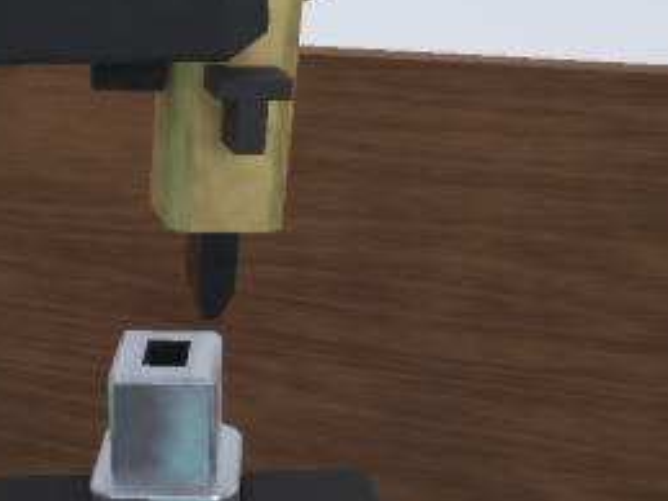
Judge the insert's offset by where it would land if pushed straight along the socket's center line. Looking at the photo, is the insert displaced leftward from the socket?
No

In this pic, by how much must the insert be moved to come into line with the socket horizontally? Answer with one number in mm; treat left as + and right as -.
+2.8 mm

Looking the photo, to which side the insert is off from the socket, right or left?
Right

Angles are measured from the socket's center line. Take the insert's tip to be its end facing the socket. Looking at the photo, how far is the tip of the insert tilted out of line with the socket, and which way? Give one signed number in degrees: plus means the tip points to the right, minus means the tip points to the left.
-4°

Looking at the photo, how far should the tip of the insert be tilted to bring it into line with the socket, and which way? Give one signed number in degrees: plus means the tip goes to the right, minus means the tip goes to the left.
4°

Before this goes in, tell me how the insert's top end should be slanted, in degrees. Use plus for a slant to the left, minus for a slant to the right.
+4°

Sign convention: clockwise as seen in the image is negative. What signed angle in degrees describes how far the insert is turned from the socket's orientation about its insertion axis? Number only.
15
